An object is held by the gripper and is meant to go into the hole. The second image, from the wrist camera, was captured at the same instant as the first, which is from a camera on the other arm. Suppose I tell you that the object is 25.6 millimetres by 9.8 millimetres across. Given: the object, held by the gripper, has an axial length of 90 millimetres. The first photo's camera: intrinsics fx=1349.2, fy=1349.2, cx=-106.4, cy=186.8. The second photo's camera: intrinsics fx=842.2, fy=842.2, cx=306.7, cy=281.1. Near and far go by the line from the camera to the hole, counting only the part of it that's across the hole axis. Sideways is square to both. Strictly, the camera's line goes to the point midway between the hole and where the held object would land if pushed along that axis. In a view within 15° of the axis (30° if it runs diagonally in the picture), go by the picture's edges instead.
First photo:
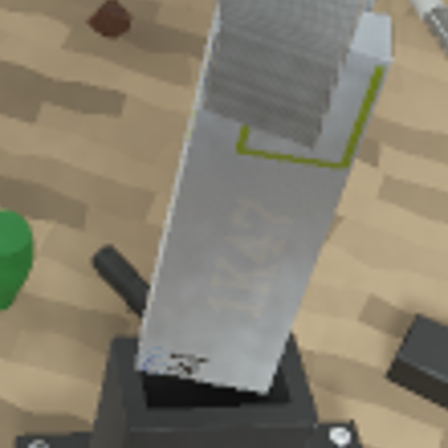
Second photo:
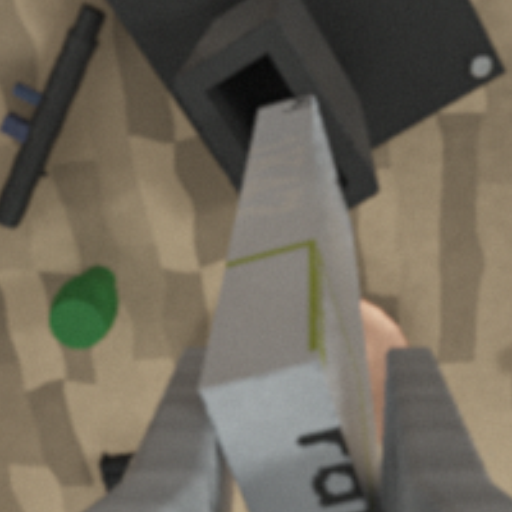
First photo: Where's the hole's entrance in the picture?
[212, 378]
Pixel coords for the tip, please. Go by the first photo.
[202, 361]
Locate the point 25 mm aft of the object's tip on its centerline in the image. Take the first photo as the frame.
[225, 286]
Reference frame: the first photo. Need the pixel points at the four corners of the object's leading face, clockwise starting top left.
[140, 330], [268, 353], [266, 394], [135, 370]
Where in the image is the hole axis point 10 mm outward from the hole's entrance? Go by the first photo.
[221, 350]
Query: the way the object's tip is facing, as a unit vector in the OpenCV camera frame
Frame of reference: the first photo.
[0.00, 0.66, 0.75]
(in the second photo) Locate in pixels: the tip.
[306, 169]
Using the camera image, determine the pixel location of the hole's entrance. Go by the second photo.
[279, 139]
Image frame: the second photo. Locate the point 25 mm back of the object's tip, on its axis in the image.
[306, 220]
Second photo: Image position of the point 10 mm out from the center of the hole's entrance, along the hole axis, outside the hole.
[277, 154]
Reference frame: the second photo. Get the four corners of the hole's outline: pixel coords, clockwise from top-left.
[204, 91], [267, 51], [350, 184], [289, 219]
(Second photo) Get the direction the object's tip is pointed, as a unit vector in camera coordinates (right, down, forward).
[0.00, -0.43, 0.90]
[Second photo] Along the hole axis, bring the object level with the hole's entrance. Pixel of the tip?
[306, 151]
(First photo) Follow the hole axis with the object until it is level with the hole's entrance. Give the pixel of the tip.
[193, 392]
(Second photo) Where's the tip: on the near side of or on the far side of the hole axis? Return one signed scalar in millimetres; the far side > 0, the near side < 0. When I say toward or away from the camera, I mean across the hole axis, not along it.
+2.0
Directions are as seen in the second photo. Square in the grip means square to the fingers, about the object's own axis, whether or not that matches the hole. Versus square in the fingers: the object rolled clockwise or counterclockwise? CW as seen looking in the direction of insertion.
Counterclockwise
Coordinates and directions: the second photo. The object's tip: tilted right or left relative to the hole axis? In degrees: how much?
0°
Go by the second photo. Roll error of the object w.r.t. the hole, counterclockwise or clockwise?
Clockwise
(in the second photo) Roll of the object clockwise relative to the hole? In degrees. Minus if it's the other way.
+15
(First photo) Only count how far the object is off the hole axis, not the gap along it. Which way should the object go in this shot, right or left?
It should go right.
